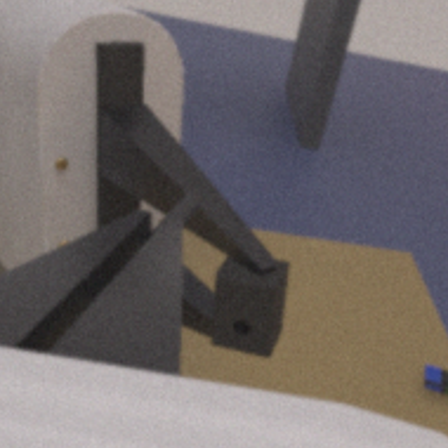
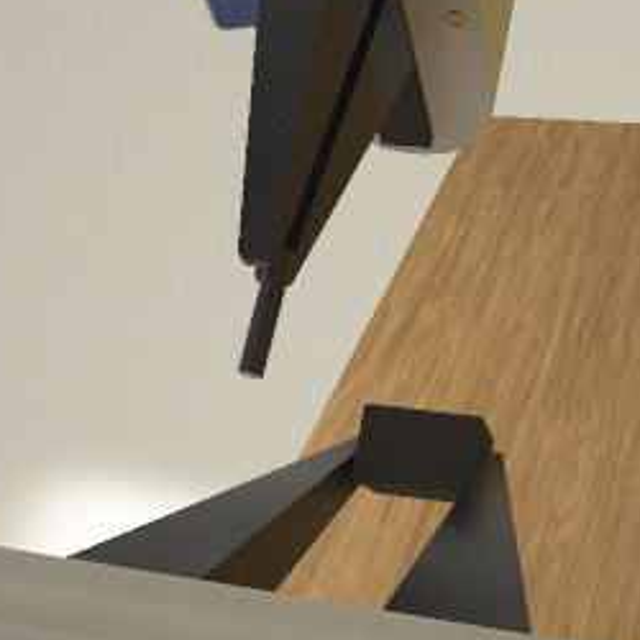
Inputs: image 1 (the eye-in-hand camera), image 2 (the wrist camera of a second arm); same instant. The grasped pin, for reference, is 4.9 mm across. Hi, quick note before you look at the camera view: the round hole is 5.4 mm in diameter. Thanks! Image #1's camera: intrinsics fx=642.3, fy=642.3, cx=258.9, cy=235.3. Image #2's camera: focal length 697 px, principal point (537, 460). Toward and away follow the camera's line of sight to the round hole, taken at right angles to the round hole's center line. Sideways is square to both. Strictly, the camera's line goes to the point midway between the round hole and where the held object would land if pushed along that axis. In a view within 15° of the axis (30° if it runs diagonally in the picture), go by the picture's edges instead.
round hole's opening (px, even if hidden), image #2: (449, 422)
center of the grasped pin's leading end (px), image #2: (249, 375)
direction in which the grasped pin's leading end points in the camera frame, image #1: [0.24, -0.41, 0.88]
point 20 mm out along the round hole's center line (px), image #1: (220, 367)
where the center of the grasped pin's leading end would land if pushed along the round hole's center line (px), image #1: (194, 199)
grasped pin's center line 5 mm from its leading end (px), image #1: (186, 207)
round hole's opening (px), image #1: (241, 328)
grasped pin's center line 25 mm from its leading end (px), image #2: (279, 261)
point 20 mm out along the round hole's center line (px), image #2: (463, 336)
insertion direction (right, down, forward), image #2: [-0.13, 0.97, -0.19]
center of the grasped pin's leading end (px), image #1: (192, 200)
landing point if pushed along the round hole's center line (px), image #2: (249, 379)
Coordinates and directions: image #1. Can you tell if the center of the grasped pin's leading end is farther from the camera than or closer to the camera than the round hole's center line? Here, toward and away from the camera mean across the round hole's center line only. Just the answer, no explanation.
closer
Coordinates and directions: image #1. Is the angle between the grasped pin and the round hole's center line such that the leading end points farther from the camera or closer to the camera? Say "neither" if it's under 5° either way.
neither
